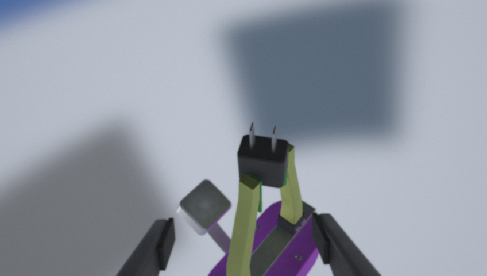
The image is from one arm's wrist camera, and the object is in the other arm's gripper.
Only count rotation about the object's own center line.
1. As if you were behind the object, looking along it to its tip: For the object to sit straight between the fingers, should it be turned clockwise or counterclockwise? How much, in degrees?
Counterclockwise, 26°

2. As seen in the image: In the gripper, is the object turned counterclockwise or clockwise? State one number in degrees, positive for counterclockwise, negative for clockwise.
26

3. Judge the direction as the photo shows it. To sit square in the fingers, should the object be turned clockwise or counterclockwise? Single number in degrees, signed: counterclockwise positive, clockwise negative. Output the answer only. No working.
-26

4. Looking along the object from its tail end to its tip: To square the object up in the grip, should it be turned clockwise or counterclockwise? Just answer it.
Counterclockwise
